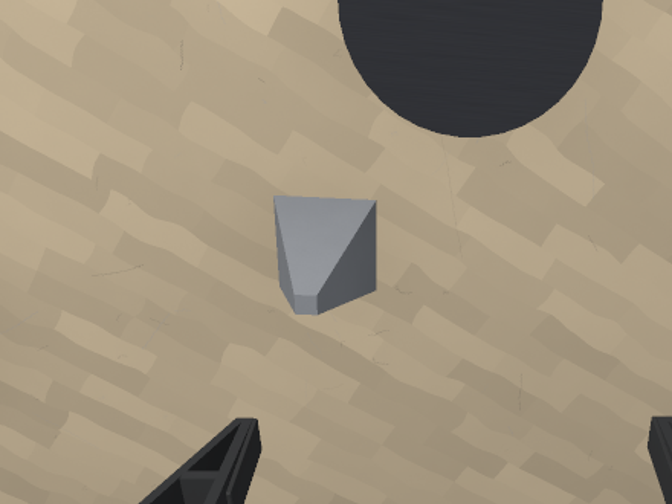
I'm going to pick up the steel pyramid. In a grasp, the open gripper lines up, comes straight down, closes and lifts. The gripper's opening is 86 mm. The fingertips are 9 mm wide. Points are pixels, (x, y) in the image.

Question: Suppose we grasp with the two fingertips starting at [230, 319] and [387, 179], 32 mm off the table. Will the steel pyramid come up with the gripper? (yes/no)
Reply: no
